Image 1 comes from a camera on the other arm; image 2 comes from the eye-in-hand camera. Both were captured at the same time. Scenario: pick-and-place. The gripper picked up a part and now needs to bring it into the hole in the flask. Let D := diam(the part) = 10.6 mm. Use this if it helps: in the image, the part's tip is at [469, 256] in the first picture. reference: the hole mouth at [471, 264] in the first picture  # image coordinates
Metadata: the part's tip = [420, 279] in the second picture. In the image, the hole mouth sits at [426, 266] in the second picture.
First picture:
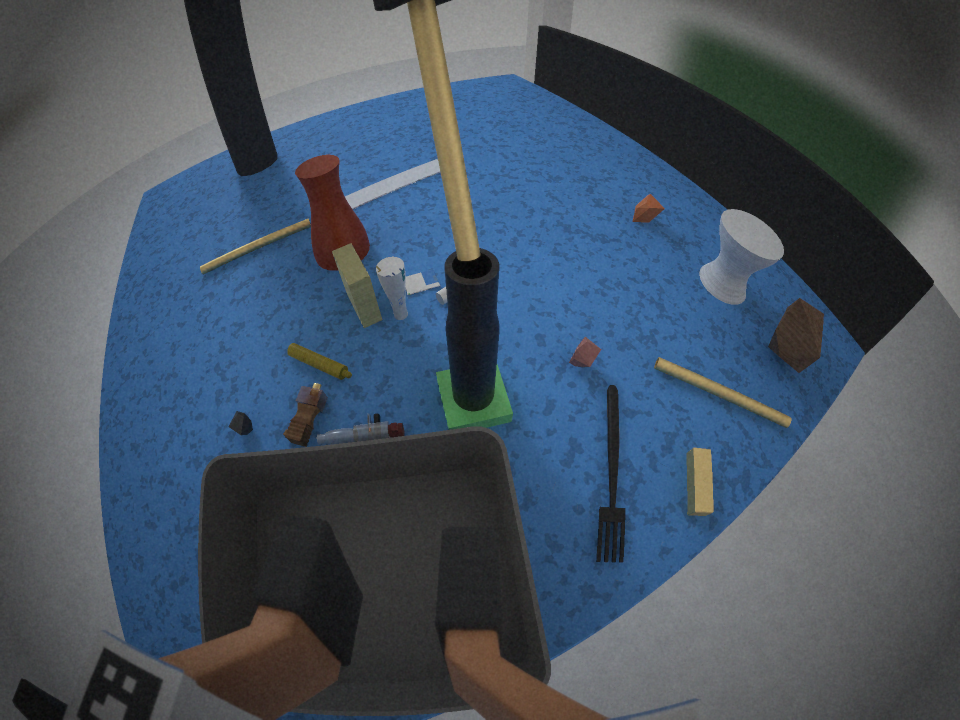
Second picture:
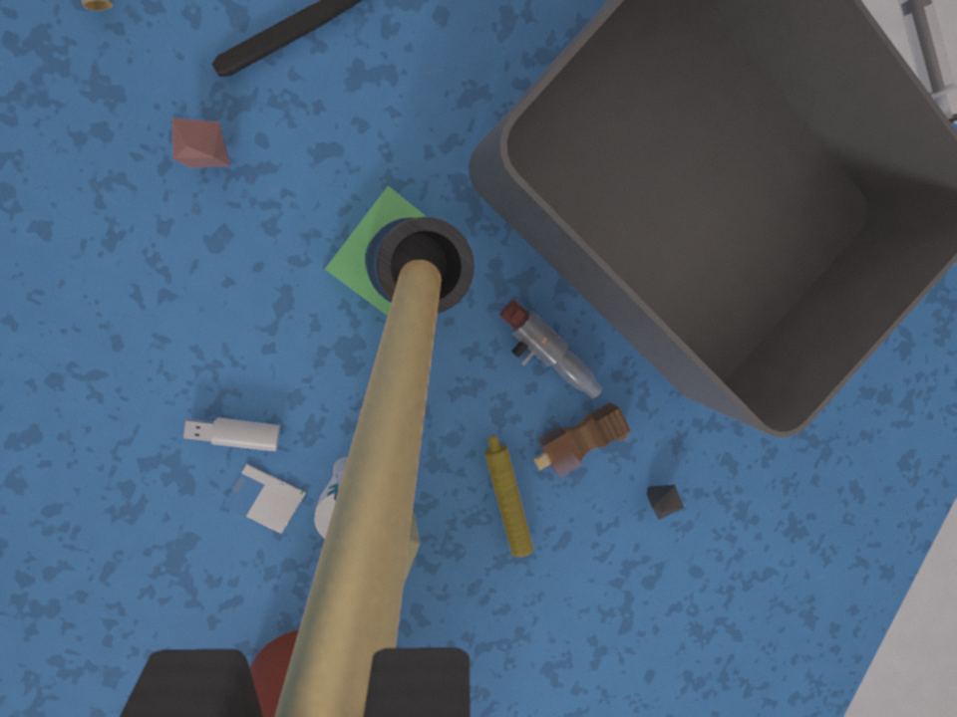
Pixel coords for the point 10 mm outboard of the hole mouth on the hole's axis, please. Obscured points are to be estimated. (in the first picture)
[471, 248]
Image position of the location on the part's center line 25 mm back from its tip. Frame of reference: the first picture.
[459, 204]
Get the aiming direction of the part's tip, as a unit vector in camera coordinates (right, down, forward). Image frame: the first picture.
[0.15, 0.78, 0.60]
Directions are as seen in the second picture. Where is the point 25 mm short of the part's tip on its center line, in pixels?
[411, 322]
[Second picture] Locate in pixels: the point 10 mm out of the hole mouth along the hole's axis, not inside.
[430, 267]
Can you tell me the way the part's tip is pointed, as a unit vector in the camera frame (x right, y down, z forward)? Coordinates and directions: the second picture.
[-0.01, -0.48, 0.87]
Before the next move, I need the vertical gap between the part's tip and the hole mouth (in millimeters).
2.1
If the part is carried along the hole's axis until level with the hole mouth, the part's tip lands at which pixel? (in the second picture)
[419, 279]
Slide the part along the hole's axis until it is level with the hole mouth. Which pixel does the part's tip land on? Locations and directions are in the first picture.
[469, 259]
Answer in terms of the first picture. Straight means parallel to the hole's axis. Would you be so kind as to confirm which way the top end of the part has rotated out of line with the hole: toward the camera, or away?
Away
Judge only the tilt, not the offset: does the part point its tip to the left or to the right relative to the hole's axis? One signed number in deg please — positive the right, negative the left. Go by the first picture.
8.8
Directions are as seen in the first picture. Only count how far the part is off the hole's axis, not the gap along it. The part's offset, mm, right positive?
-1.3 mm
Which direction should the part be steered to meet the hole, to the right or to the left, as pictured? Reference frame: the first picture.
It should be steered to the right.
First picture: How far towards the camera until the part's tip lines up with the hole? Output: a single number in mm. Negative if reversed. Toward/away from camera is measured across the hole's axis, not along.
3.4
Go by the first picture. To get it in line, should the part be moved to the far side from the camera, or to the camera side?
To the camera side, 3.4 mm.
